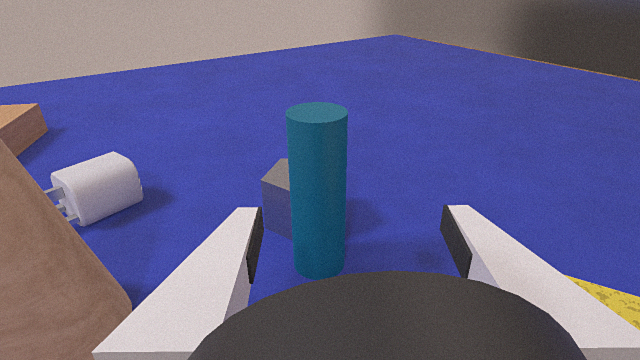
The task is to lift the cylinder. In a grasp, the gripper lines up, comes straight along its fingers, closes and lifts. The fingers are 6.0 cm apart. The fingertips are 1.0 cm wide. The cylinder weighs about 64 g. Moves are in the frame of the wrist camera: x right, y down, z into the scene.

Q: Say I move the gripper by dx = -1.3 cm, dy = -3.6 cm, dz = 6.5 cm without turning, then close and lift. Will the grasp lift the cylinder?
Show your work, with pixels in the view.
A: Open fingertips: [255, 134] and [375, 133]
Their height above the table: 8.5 cm
Way in: clear.
The fingers overlap it by 1.2 cm from their tips.
Width at the pads: 2.9 cm
Once gripped, the pads press on it about 10° from head-on.
Weight: about 64 g
Center of mass: [318, 195]
The pads can hold that.
Answer: Yes.

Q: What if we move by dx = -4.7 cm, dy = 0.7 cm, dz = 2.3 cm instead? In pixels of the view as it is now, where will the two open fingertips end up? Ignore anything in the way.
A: [152, 230] and [304, 228]

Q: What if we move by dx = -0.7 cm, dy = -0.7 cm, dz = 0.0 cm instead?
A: [242, 197] and [420, 195]

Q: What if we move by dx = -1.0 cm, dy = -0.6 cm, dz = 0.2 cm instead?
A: [235, 200] and [411, 198]

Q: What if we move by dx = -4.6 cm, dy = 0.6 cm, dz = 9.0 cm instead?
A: [203, 213] and [310, 212]

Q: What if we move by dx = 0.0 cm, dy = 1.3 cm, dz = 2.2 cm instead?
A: [270, 245] and [424, 244]

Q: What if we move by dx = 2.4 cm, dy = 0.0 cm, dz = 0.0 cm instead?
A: [334, 218] and [513, 216]

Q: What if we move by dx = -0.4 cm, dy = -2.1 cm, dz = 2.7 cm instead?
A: [262, 161] and [410, 159]
